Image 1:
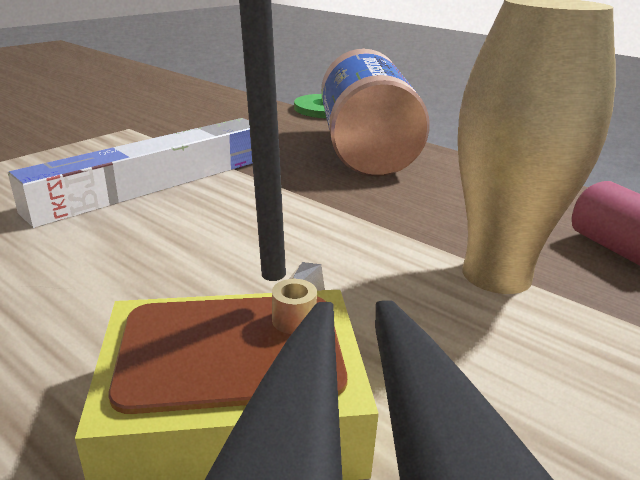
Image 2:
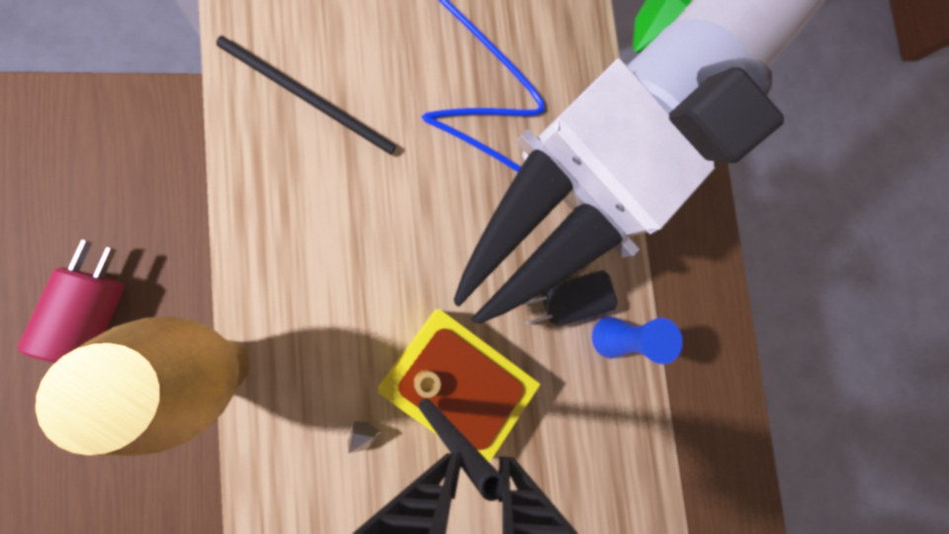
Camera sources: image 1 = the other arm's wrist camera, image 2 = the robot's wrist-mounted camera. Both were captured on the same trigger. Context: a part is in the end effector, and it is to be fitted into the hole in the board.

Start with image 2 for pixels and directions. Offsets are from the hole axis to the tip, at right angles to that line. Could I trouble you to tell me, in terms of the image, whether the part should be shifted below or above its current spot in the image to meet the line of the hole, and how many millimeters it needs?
Above, 11.3 mm
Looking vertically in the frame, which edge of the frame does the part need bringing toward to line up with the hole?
The top edge
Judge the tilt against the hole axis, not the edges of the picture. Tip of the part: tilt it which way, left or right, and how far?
4° to the right
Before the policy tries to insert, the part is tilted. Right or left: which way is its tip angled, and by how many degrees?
Left, 4 degrees
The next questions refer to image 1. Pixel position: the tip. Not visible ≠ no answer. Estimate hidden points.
[273, 273]
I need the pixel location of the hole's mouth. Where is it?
[294, 291]
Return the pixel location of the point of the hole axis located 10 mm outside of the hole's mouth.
[294, 263]
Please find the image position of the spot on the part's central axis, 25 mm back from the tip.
[269, 206]
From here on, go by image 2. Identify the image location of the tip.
[425, 405]
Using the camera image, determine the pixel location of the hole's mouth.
[427, 384]
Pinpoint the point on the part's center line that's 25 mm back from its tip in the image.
[432, 414]
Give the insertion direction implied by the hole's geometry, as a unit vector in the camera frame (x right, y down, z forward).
[-0.19, 0.12, 0.97]
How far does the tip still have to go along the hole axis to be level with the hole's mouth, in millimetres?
0.4 mm
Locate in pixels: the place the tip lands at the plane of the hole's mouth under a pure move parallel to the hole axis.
[425, 405]
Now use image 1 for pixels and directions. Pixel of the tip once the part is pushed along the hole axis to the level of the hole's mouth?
[273, 275]
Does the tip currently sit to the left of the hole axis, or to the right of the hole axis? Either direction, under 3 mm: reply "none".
Left
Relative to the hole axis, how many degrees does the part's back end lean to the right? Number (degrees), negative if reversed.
-3
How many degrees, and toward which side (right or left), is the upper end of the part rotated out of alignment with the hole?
3° to the left
